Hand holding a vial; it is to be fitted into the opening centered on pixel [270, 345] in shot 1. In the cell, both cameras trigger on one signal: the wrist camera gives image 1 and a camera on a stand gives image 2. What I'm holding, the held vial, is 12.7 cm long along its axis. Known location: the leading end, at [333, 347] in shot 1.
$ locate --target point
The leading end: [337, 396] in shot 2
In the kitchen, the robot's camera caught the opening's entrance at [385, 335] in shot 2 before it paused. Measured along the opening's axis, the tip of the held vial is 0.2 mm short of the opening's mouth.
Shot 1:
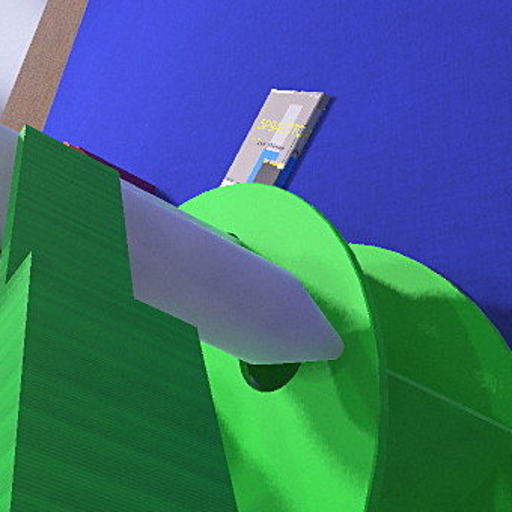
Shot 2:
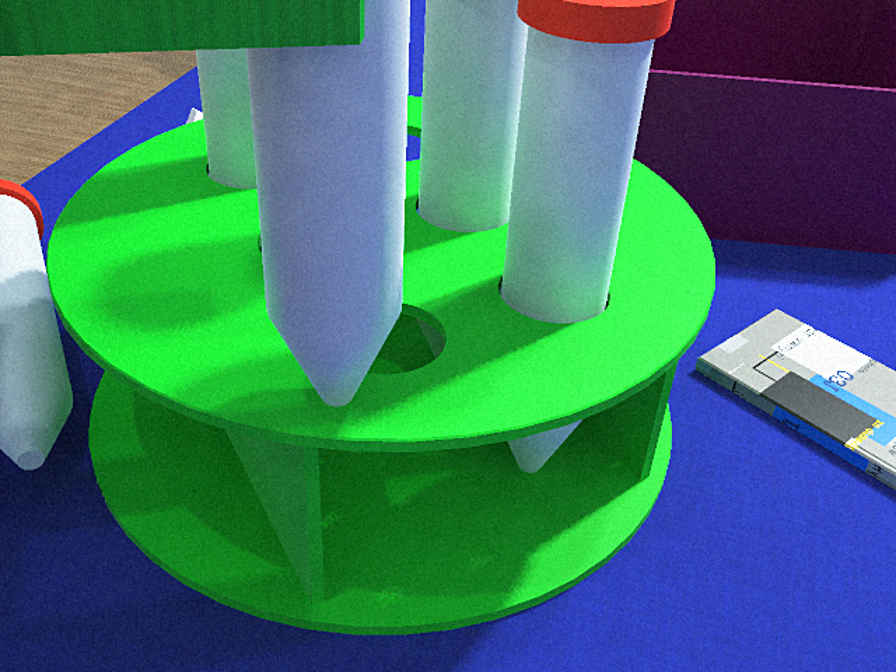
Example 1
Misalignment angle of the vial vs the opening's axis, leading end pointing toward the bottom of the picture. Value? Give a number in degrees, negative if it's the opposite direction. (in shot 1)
0
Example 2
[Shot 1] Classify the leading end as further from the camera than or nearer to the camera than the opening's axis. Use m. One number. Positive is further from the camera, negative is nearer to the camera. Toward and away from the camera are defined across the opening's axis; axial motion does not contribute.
-0.0214
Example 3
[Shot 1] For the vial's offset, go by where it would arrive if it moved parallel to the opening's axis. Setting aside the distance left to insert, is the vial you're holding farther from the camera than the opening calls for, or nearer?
Nearer
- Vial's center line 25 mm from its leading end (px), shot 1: [256, 310]
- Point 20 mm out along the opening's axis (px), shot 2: [386, 256]
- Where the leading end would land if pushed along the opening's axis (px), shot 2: [337, 396]
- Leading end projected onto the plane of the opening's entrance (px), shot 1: [334, 348]
